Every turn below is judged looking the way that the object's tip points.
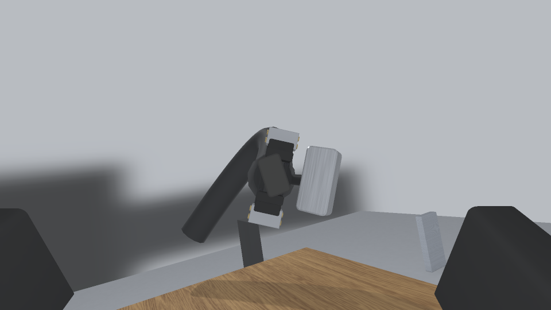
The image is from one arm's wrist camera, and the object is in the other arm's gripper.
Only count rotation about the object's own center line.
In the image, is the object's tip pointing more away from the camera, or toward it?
Toward
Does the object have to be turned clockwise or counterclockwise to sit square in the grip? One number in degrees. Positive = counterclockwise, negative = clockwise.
31
